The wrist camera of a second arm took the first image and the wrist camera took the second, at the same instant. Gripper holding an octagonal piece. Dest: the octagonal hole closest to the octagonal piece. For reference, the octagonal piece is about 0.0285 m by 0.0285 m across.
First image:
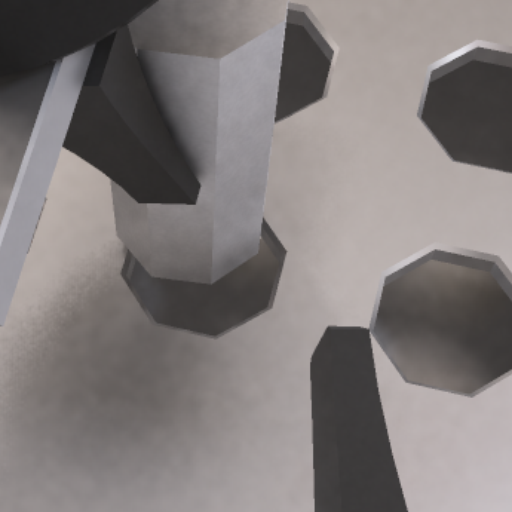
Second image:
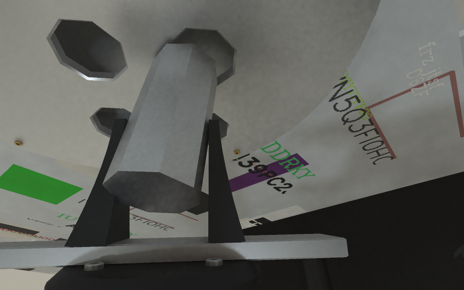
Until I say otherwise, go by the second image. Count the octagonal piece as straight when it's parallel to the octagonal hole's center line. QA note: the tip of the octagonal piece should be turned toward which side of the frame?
Left
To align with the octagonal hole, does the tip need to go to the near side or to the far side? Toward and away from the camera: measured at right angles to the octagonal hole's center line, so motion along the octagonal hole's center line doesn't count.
near side
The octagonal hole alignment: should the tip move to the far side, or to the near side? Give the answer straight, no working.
near side
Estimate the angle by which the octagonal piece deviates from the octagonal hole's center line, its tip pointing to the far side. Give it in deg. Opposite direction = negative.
1
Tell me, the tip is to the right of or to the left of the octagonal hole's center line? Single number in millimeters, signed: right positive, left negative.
-6.7
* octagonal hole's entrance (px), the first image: (203, 262)
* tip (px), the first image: (191, 219)
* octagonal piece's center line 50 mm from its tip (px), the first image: (192, 44)
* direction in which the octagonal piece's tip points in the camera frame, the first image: [-0.02, 0.37, 0.93]
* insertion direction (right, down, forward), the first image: [0.01, 0.32, 0.95]
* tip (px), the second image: (186, 71)
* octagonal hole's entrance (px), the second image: (202, 60)
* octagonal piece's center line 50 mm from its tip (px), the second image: (162, 159)
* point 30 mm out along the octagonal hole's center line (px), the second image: (197, 107)
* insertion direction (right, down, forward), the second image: [0.00, -0.81, 0.59]
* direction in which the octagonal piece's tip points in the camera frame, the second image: [0.06, -0.79, 0.61]
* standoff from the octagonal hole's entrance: 2.9 mm
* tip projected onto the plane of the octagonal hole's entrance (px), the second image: (186, 67)
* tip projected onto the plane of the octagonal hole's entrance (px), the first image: (191, 226)
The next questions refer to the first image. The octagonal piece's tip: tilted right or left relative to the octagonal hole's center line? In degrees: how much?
left, 2°
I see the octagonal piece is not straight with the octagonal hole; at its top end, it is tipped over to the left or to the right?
It is tipped to the right.
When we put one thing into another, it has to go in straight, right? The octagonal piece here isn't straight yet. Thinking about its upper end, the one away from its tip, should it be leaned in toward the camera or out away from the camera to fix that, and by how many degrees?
In toward the camera, 3 degrees.
